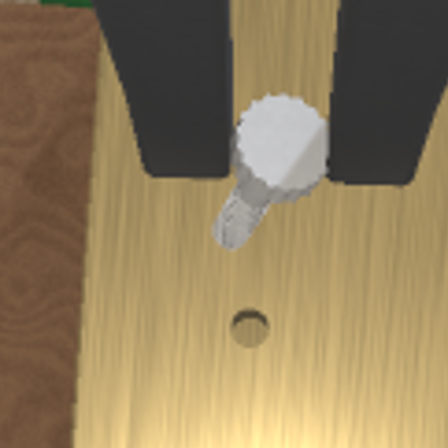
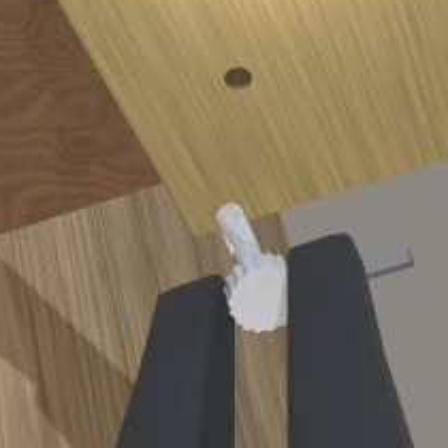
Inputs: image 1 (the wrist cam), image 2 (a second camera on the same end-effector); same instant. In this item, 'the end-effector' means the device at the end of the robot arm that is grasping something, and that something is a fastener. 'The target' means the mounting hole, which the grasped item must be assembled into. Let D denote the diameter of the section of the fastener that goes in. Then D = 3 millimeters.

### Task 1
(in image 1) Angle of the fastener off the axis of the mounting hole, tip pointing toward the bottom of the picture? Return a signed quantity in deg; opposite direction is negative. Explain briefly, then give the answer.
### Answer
Tip at (229, 232)
10 mm back along its center line: (262, 178)
If it were straight, that would be at (227, 200)
The difference has a component of 23.7 px toward the top of the picture
At about 13.73 px/mm, that's 23.7 / 13.73 = 1.7 mm
Its rear end leans asin(1.7 / 10) = 10° that way, so its tip points toward the bottom of the picture
Answer: 10

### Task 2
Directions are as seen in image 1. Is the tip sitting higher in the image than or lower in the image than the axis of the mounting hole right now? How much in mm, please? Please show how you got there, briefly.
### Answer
Tip at (229, 232), mounting hole at (249, 328)
Gap along the axis ≈ 26.5 mm
Pushed straight in, it lands at (234, 299)
Its miss has a component of 29.4 px toward the top of the picture
Scale that way ≈ 10.59 px/mm
Offset = 29.4 / 10.59 = 2.8 mm
Answer: 2.8 mm higher

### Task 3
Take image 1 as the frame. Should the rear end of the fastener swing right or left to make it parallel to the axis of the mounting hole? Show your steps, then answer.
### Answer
Tip at (229, 232)
10 mm back along its center line: (262, 178)
If it were straight, that would be at (227, 200)
The difference has a component of 35.4 px right
At about 13.46 px/mm, that's 35.4 / 13.46 = 2.6 mm
Its rear end leans asin(2.6 / 10) = 15° that way, so its tip points left
Answer: Left
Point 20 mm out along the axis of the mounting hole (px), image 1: (248, 285)
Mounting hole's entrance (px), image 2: (238, 78)
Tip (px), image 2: (229, 214)
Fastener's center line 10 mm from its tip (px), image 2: (251, 264)
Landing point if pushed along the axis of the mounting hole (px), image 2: (219, 67)

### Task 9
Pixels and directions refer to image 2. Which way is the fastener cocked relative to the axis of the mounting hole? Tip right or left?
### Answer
Left

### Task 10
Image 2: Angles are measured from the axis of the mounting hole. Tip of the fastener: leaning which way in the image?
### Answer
Left
